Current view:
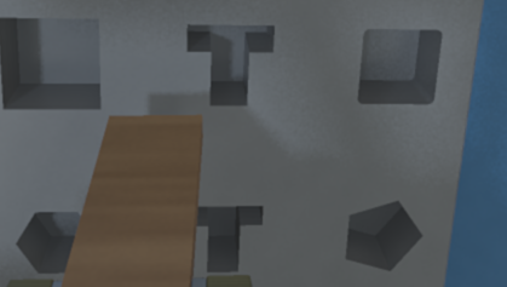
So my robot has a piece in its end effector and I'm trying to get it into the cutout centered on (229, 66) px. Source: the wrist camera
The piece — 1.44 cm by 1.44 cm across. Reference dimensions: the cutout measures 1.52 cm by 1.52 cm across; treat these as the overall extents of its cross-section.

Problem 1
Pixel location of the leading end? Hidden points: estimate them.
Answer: (158, 151)
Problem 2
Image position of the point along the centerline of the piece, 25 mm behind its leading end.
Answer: (137, 282)
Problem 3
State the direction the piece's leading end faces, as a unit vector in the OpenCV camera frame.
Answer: [-0.03, -0.45, 0.89]
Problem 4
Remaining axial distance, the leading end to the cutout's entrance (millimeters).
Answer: 12.3 mm
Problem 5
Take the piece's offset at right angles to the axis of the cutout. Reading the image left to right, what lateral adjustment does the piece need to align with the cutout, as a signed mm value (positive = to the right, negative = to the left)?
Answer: +11.9 mm
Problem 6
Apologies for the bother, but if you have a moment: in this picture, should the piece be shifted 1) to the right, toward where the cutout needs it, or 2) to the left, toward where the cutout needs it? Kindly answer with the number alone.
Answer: 1
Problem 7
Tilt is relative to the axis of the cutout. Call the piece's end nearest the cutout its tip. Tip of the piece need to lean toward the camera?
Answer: No
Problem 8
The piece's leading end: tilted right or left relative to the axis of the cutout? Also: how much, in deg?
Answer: right, 3°
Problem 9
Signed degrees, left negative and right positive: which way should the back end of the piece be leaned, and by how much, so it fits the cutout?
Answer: +3°
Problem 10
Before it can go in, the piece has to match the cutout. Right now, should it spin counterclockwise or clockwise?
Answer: clockwise
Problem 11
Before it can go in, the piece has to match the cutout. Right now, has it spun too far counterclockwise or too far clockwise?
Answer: counterclockwise
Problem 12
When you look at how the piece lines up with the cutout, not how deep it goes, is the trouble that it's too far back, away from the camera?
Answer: Yes
